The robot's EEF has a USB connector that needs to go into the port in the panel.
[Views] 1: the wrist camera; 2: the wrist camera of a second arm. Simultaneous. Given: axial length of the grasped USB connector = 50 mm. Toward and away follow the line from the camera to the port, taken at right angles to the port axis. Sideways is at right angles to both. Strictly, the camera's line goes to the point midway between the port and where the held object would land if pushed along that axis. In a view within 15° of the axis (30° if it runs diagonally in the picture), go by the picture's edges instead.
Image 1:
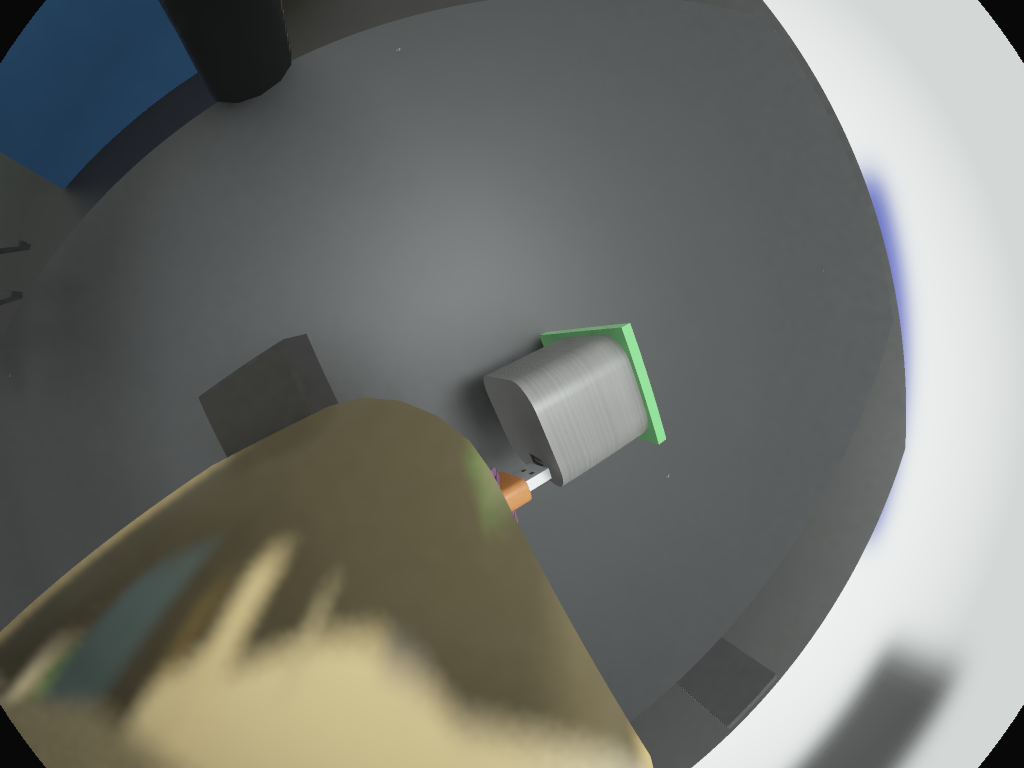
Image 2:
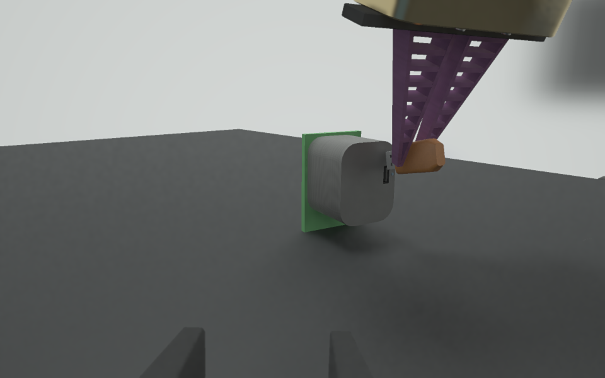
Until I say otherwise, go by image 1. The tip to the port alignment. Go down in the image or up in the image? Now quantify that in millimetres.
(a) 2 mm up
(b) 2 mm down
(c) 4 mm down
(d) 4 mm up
d
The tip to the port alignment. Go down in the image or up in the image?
up
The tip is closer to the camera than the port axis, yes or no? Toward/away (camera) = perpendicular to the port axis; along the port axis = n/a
yes
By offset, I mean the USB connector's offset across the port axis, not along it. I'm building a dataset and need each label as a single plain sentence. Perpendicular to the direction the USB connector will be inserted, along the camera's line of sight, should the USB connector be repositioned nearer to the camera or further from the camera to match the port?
It should be repositioned further from the camera.
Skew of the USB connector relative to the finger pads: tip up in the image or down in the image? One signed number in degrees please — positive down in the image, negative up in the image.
6
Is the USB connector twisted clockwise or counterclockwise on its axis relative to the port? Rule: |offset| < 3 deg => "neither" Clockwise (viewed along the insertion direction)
neither
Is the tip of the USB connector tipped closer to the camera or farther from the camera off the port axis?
farther
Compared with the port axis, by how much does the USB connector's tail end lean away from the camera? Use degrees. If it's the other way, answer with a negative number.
-15
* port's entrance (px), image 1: (537, 461)
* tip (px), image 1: (540, 470)
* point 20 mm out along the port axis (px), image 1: (494, 485)
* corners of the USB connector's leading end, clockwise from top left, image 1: (530, 462), (548, 467), (552, 478), (533, 472)
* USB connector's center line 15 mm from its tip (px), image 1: (509, 488)
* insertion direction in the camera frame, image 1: [0.86, -0.44, 0.28]
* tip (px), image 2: (389, 160)
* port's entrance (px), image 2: (386, 174)
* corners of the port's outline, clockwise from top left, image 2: (383, 166), (389, 165), (388, 183), (383, 184)
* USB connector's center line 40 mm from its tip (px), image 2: (428, 155)
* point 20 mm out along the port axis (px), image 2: (407, 180)
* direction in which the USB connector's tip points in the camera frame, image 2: [-0.39, 0.01, 0.92]
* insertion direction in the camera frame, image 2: [-0.50, -0.20, 0.84]
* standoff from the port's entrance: 3 mm
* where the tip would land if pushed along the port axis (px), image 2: (386, 160)
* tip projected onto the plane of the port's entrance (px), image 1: (547, 466)
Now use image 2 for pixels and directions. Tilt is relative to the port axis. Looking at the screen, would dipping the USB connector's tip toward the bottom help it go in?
No
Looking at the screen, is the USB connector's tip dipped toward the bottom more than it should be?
Yes
